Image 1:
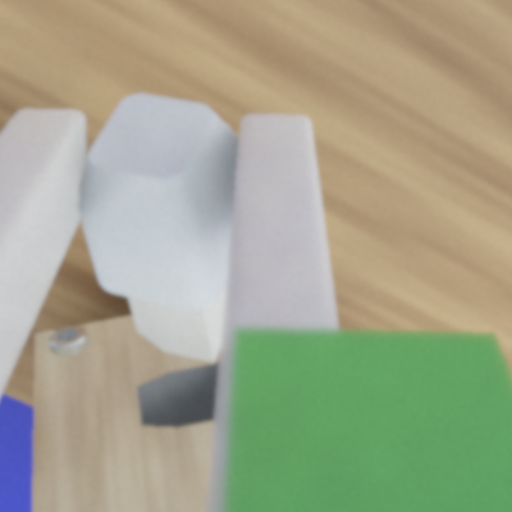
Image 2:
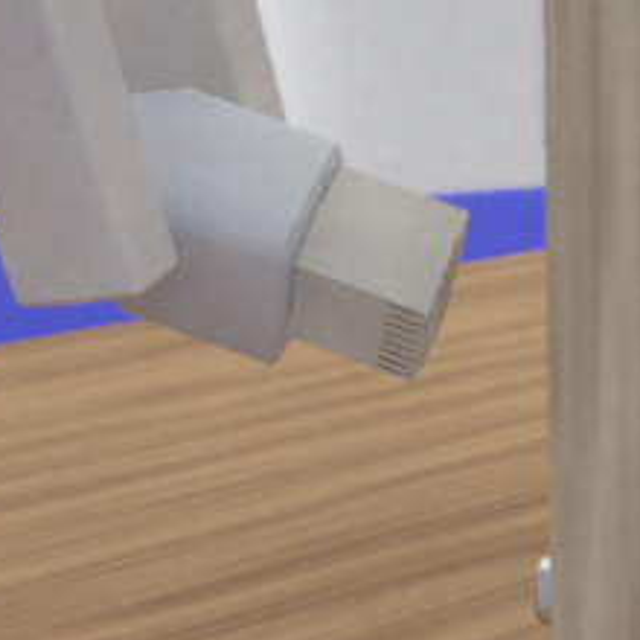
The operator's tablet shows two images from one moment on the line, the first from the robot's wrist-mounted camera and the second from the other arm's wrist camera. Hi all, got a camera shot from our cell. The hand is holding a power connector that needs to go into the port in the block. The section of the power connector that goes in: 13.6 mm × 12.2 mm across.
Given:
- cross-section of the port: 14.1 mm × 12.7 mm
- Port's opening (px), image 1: (182, 397)
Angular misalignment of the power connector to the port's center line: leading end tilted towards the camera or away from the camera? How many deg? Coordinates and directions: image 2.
Away, 7°
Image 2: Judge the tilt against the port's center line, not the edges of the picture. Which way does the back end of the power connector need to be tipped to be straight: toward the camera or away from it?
The back end needs to be tipped away from the camera.
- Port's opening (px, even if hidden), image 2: (580, 331)
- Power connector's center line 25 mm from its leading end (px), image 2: (194, 215)
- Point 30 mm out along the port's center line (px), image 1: (150, 212)
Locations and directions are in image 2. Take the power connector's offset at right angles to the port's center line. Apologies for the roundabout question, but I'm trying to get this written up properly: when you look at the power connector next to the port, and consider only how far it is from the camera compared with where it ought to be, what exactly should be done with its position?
Move it closer to the camera
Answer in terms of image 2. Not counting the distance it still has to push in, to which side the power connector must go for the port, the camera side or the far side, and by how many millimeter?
To the camera side, 2.8 mm.
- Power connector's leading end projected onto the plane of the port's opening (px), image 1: (205, 399)
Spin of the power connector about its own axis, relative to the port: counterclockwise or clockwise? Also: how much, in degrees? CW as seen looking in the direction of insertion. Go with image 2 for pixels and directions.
Clockwise, 31°
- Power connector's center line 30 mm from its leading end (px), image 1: (157, 162)
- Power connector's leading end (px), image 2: (440, 306)
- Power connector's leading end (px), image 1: (191, 315)
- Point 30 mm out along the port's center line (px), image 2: (272, 327)
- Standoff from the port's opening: 14.0 mm
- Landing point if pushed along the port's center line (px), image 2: (584, 307)
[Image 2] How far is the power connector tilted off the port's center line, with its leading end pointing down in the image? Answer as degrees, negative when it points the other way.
19
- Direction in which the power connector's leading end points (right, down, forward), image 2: [0.94, 0.34, 0.04]
